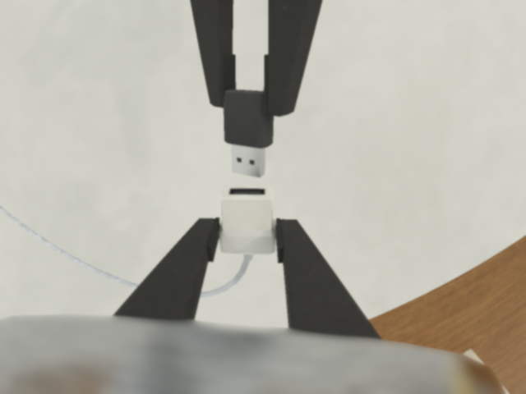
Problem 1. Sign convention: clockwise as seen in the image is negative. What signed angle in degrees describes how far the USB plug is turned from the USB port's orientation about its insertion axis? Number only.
-25
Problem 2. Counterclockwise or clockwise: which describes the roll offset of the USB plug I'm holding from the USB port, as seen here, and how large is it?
Clockwise, 25°.
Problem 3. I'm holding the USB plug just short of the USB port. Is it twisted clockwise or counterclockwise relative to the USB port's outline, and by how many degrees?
Clockwise, 25 degrees.
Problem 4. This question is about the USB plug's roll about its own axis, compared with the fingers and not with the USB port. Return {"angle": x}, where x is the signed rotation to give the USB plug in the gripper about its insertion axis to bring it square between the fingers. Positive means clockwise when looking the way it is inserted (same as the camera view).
{"angle": 13}
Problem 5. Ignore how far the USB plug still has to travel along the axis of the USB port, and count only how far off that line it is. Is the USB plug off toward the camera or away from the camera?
away from the camera
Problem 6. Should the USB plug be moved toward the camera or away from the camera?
toward the camera
